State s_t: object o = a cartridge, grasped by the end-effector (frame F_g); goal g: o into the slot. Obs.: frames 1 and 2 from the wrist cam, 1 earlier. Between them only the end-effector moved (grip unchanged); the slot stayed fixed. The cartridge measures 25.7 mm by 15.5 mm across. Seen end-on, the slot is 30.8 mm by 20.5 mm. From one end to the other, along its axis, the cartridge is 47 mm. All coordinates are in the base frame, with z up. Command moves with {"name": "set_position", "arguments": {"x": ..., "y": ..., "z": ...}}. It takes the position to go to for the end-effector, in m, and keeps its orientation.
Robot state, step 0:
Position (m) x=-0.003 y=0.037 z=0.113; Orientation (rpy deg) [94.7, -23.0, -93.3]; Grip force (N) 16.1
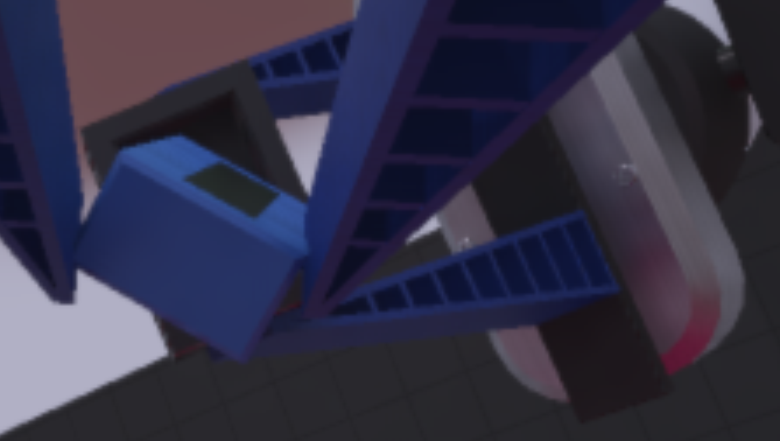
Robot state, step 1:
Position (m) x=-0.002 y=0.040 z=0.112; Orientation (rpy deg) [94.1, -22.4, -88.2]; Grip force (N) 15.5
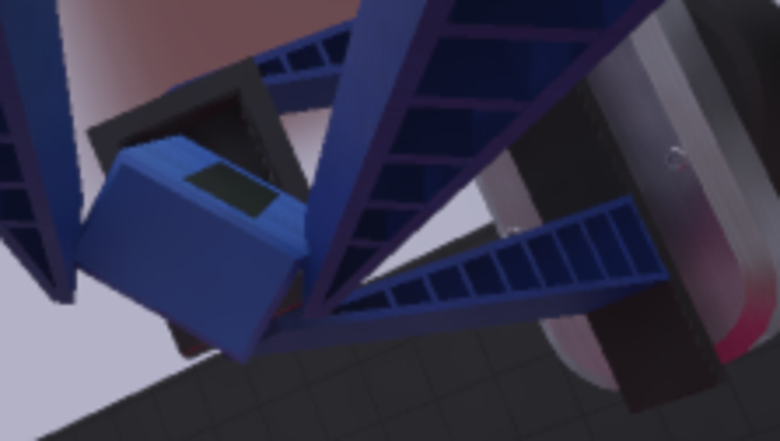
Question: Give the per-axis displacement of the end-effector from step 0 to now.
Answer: x=0.001 y=0.003 z=-0.001
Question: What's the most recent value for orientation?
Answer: [94.1, -22.4, -88.2]
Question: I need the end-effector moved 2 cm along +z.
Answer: {"name": "set_position", "arguments": {"x": -0.002, "y": 0.040, "z": 0.132}}
